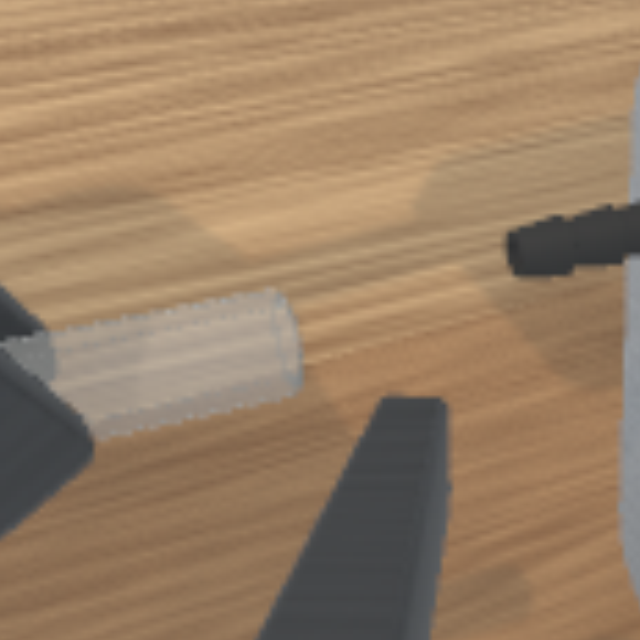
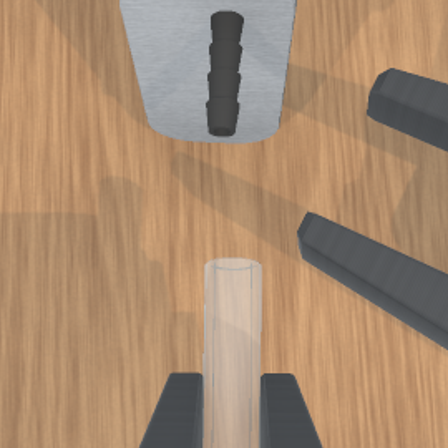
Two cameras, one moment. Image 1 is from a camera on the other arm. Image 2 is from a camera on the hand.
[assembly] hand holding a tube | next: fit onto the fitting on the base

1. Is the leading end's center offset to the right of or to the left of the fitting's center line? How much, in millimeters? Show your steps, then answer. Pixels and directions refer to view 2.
Leading end at [233, 263], fitting at [221, 132]
Gap along the axis ≈ 21.5 mm
Pushed straight on, it lands at [238, 137]
Its miss has a component of 17.5 px to the right
Scale that way ≈ 6.08 px/mm
Offset = 17.5 / 6.08 = 2.9 mm
Answer: 2.9 mm right
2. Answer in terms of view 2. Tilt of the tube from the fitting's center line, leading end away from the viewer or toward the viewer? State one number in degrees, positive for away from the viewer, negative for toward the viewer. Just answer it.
2
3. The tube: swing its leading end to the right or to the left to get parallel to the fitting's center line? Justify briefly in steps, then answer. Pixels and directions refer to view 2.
Leading end at [233, 263]
20 mm back along its center line: [231, 387]
If it were straight, that would be at [227, 387]
The difference has a component of 4.3 px to the right
At about 6.37 px/mm, that's 4.3 / 6.37 = 0.7 mm
Its tail end leans asin(0.7 / 20) = 2° that way, so its leading end points to the left
Answer: Right
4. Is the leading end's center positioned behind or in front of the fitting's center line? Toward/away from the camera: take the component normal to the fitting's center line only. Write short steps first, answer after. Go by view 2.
View 2: leading end at [233, 263], fitting at [221, 132]
View 1: leading end at [288, 341], fitting at [514, 255]
Let g be the gap along the axis, d the offset away from view 2's camera, and s the offset to the right in view 2
s ≈ 2.9 mm
In view 2 it looks 20.7 mm out along the axis: 0.93 g + 0.37 d = 20.7
In view 1 it looks 3.3 mm across the axis (down is positive): 0.84 d + 0.54 s = 3.3
Solving: g = 21.4 mm, d = 2.1 mm
Answer: Behind
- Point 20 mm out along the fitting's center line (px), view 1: [293, 299]
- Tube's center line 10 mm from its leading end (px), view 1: [168, 366]
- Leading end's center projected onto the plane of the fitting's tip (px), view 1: [526, 291]
